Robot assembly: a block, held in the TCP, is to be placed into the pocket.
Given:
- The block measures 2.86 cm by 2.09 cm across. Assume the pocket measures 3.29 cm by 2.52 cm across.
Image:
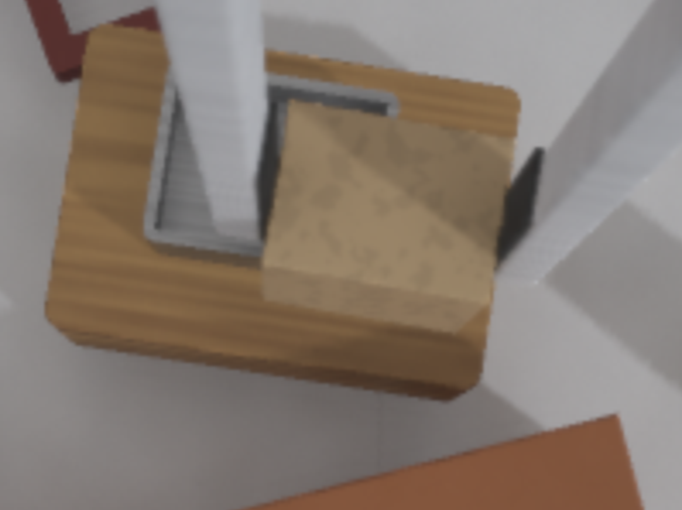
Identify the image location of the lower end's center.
[370, 247]

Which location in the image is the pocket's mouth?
[271, 166]

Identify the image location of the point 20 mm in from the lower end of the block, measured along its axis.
[386, 209]

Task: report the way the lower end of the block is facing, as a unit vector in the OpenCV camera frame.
[-0.02, 0.01, 1.00]

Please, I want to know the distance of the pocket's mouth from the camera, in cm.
16.5 cm

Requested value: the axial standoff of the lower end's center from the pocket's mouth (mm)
7.3 mm

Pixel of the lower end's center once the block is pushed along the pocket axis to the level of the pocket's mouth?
[366, 259]

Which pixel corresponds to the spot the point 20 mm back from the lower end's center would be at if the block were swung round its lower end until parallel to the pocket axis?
[386, 206]

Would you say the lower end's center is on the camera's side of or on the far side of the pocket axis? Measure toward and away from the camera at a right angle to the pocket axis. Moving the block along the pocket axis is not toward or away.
Camera's side

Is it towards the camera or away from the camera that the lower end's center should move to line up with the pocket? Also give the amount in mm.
Away, 12.1 mm

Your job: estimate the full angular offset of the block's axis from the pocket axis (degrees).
1°
